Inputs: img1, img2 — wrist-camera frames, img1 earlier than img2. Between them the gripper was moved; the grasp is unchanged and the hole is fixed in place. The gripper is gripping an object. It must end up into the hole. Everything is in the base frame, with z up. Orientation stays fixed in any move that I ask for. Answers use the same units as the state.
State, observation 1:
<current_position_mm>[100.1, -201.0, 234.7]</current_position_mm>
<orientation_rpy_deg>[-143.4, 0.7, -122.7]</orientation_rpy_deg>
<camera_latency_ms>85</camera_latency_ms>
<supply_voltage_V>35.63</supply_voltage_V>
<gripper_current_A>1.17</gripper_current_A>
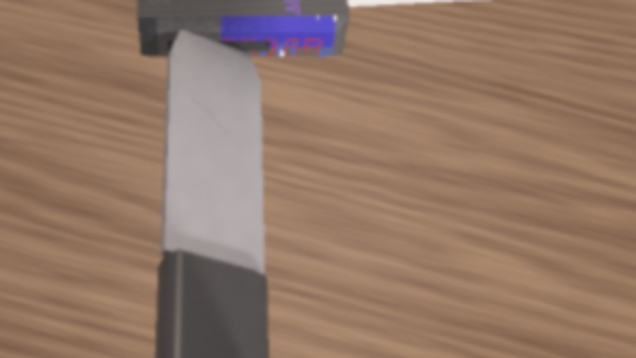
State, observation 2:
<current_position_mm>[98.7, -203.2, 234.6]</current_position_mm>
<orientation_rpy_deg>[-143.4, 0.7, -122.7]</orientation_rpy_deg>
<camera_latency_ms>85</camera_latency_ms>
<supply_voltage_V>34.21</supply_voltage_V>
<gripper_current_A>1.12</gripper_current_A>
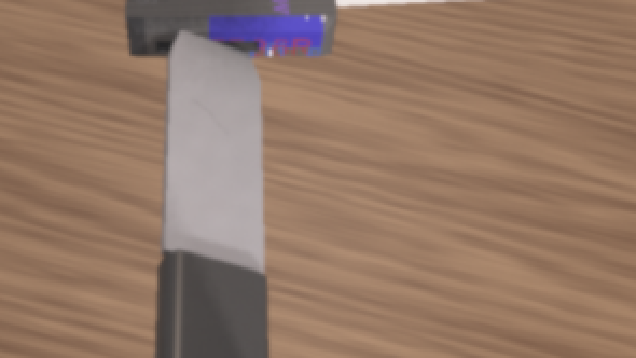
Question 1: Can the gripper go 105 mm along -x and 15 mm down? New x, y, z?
[-6.3, -203.2, 219.6]
